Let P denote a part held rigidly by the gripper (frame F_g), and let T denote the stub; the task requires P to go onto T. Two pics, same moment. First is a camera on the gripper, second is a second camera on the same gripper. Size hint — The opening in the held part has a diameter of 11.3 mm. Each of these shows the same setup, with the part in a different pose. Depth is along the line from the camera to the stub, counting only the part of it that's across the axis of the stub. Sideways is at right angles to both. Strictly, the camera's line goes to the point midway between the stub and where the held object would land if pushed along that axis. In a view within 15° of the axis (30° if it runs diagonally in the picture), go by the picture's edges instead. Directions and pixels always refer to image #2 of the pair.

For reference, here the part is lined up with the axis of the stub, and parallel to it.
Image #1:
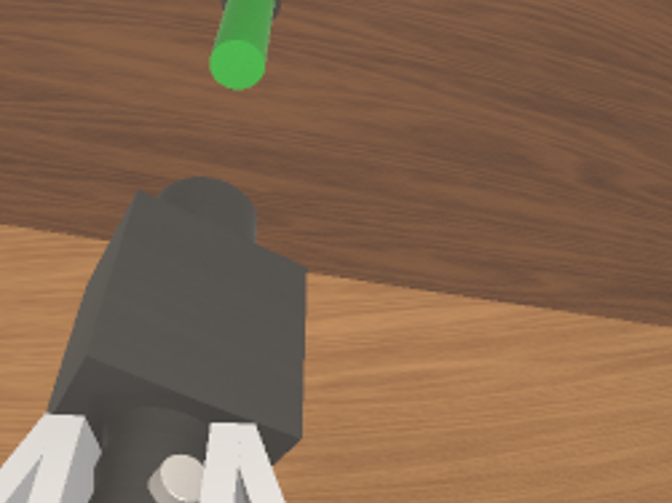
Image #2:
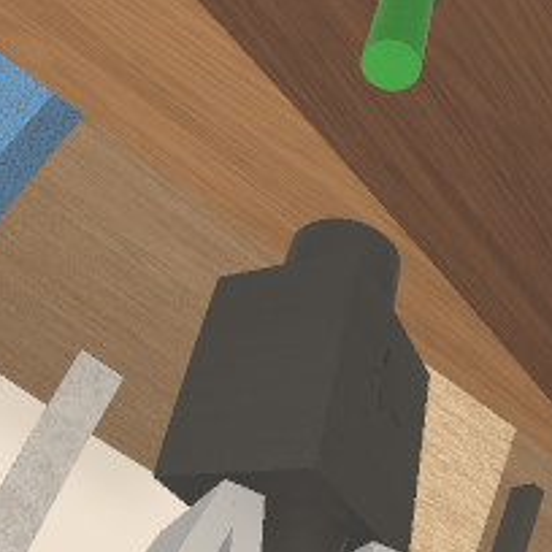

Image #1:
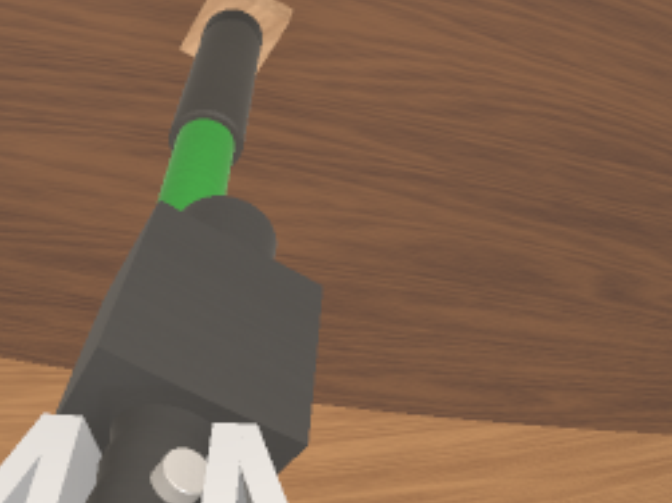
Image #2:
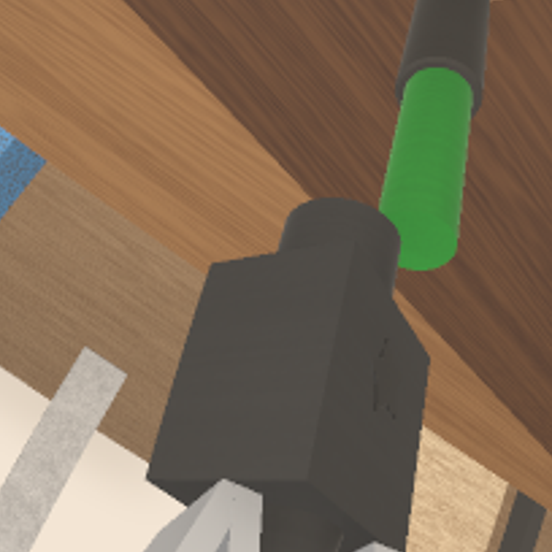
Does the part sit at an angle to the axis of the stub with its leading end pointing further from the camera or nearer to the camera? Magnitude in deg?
Nearer, 5°
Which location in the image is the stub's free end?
(414, 241)
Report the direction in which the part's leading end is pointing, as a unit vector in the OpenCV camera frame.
[0.12, -0.84, 0.53]
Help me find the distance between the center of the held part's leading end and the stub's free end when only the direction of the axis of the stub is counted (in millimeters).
1.0 mm

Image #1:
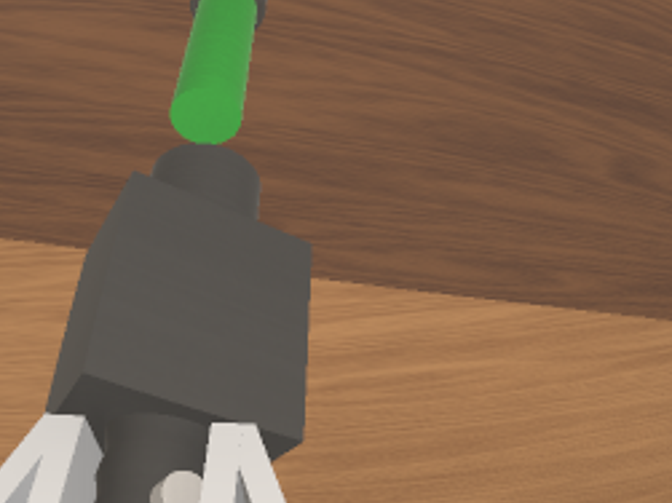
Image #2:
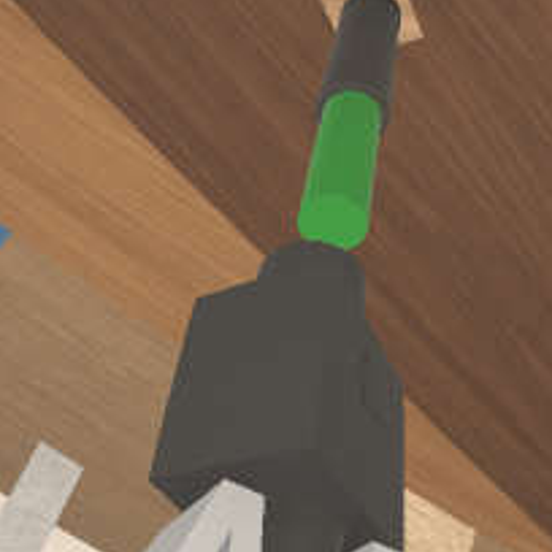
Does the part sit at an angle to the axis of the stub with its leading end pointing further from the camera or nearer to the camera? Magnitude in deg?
Further, 2°
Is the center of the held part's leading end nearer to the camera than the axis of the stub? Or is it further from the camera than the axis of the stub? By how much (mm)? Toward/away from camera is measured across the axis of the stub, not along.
Nearer, 0.9 mm
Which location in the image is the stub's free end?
(332, 223)
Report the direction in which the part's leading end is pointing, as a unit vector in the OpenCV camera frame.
[-0.01, -0.71, 0.70]
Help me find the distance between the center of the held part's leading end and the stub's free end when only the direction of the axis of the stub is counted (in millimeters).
14.7 mm

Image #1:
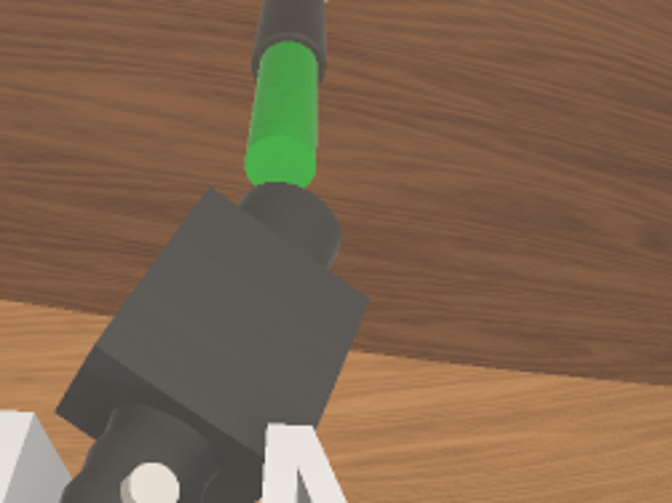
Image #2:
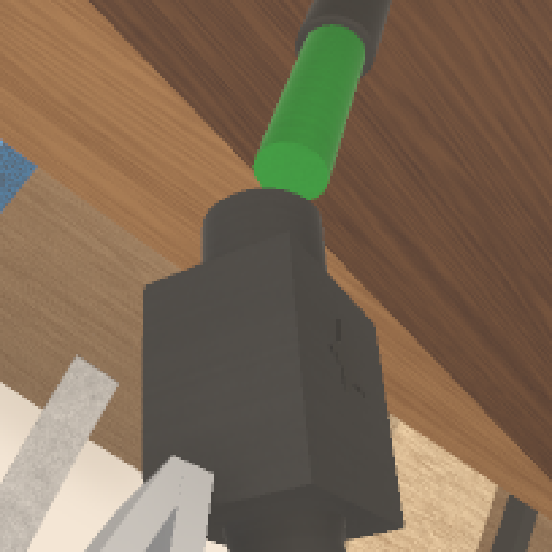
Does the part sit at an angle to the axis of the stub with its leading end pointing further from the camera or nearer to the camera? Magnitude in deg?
Nearer, 5°
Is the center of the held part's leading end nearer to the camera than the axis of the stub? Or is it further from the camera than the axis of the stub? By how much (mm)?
Nearer, 1.7 mm
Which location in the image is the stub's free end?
(291, 172)
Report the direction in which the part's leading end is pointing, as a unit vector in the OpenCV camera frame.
[-0.15, -0.88, 0.45]
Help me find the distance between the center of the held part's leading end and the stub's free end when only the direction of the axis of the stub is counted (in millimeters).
13.0 mm

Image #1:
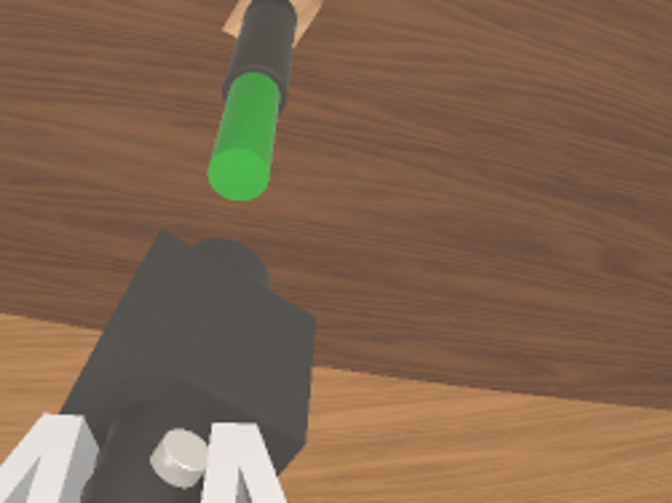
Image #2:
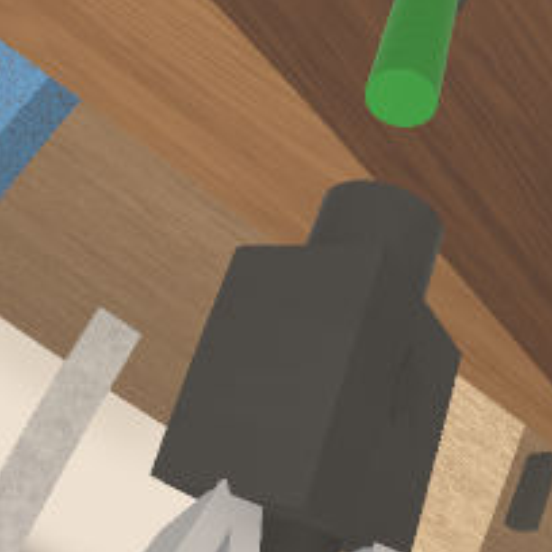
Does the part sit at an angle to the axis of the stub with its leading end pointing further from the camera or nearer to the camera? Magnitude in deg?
Nearer, 11°
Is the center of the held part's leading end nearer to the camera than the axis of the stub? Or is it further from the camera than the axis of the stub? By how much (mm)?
Nearer, 2.5 mm
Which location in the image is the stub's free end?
(401, 98)
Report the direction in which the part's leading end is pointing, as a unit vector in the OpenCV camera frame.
[0.25, -0.89, 0.39]
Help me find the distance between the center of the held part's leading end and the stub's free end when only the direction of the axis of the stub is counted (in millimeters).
26.8 mm
